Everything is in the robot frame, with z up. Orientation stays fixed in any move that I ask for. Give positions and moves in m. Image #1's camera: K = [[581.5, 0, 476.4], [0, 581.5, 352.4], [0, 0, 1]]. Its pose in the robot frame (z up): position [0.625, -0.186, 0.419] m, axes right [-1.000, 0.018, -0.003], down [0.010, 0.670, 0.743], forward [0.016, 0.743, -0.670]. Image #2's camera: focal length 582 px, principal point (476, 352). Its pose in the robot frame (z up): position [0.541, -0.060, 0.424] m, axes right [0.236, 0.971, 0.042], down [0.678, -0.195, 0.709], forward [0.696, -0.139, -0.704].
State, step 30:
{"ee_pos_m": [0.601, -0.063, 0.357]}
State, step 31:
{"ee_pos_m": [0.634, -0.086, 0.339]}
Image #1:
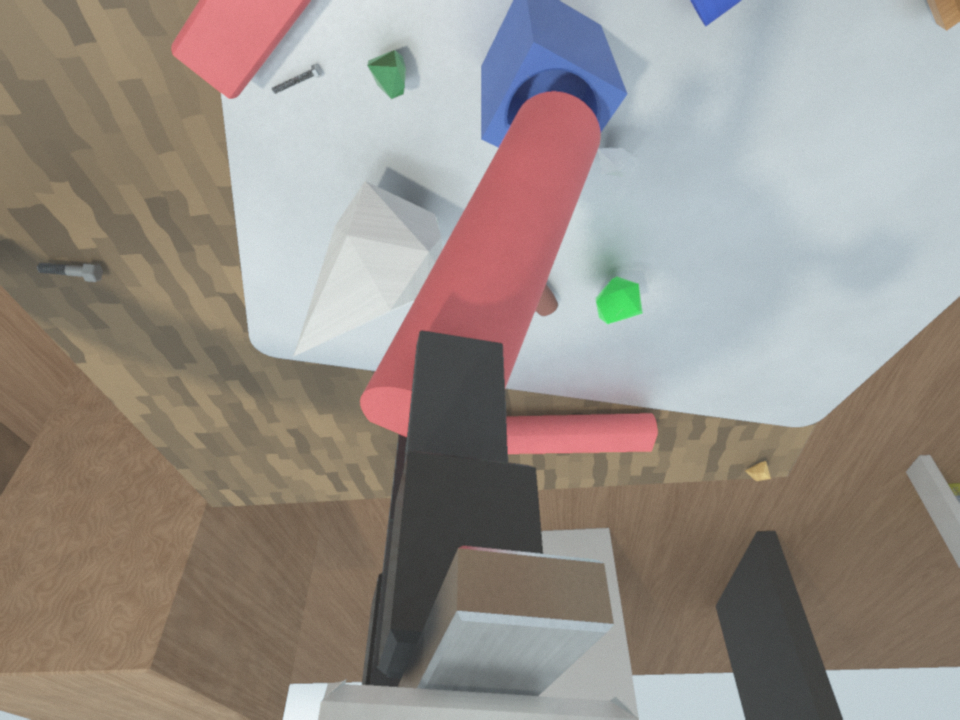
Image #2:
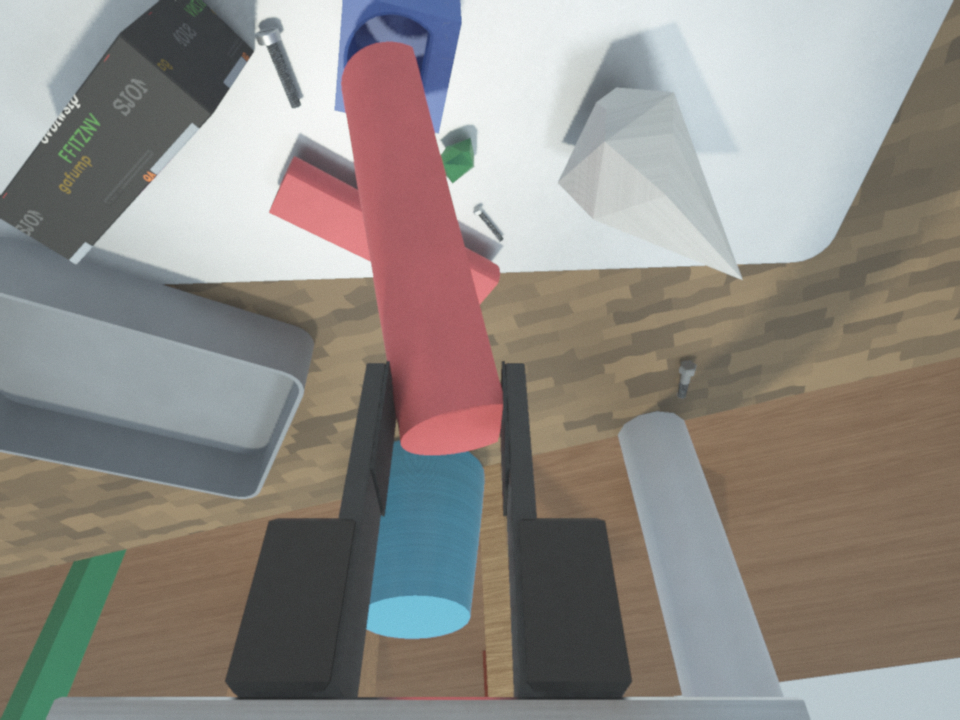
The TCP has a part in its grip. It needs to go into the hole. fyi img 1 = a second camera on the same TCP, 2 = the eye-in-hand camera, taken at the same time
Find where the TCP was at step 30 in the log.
[0.601, -0.063, 0.357]

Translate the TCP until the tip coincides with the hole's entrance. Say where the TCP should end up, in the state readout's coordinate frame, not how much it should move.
[0.634, -0.085, 0.326]

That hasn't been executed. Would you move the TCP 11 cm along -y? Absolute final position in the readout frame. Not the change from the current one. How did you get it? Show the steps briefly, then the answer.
Now at [0.634, -0.086, 0.339]
Move by [0.000, -0.110, 0.000]
x: 0.634 + 0.000 = 0.634
y: -0.086 - 0.110 = -0.196
z: 0.339 + 0.000 = 0.339
So: [0.634, -0.196, 0.339]
